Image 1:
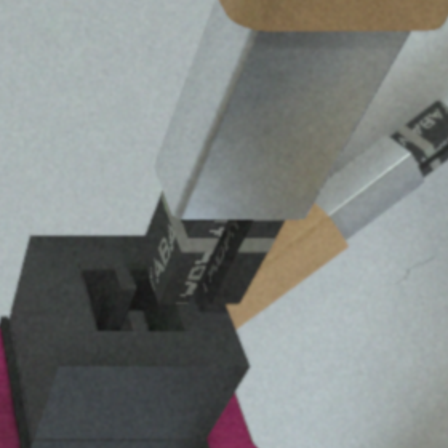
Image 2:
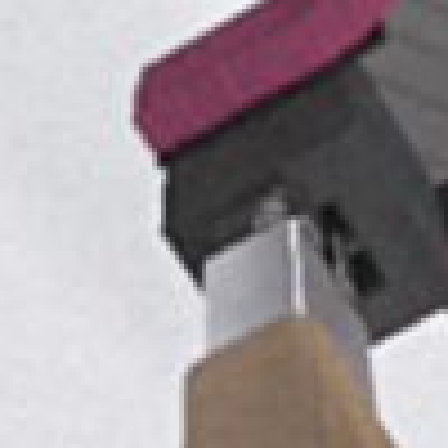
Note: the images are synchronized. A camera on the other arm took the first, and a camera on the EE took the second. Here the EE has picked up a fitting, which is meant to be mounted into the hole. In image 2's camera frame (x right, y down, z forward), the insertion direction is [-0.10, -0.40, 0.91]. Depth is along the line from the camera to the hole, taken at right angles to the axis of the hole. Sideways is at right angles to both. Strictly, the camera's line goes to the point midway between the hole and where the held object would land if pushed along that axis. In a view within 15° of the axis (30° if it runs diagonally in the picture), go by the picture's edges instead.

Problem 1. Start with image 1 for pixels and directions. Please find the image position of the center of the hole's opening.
(133, 296)

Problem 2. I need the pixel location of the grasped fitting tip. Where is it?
(187, 277)

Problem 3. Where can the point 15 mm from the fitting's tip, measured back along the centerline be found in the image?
(243, 156)

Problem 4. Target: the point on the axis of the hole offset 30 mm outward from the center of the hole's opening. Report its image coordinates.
(243, 25)

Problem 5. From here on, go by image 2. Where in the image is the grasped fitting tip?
(282, 237)

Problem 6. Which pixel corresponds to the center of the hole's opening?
(313, 268)

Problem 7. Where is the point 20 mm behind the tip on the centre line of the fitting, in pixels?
(290, 355)

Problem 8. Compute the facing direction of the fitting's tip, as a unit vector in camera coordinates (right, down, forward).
[-0.10, -0.40, 0.91]

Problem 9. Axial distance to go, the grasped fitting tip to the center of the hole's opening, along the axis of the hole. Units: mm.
2.5 mm

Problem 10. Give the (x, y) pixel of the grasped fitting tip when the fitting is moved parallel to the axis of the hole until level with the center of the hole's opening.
(281, 224)

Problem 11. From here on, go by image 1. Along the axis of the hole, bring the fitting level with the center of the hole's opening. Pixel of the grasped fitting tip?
(179, 294)

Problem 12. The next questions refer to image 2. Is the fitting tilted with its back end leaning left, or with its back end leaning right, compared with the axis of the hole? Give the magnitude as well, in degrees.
0°

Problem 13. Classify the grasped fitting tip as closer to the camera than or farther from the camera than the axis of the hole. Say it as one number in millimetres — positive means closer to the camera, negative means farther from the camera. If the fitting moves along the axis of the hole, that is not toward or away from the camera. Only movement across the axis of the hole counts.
4.2

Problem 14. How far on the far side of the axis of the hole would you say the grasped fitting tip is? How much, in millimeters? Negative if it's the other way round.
-4.2
